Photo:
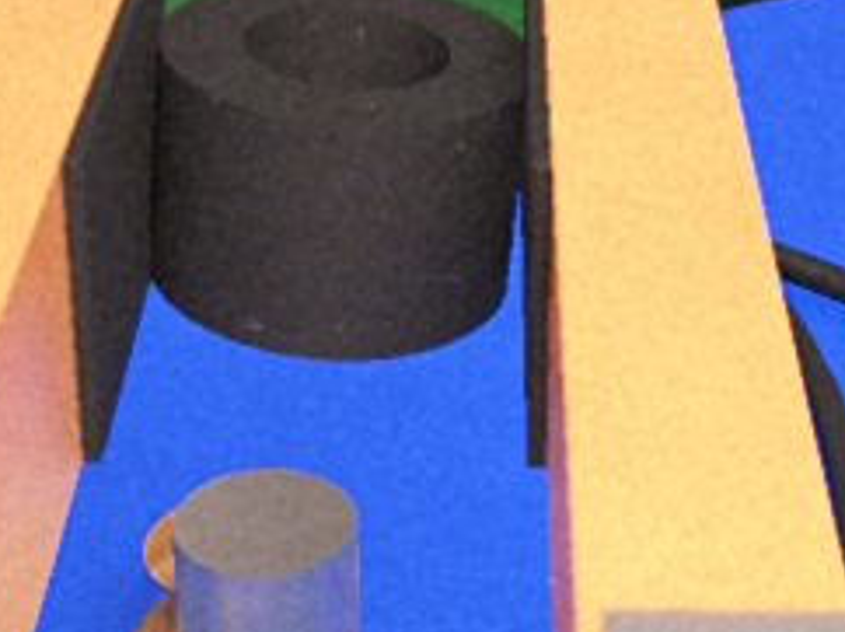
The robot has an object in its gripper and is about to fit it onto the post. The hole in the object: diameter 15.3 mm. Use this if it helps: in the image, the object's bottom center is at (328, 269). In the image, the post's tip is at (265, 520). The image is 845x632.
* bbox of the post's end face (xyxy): [172, 468, 358, 576]
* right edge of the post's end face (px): (358, 516)
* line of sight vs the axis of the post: 55°
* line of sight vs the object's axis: 61°
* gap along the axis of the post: 17.4 mm
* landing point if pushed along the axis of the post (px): (332, 461)
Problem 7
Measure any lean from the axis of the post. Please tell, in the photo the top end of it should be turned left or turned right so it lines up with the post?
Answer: left
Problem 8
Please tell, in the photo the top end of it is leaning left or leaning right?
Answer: right
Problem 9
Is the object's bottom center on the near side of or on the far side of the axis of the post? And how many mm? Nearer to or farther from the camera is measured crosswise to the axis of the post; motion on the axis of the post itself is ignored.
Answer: far side, 7.6 mm
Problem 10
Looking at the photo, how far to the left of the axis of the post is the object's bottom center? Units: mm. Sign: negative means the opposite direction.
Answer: -5.3
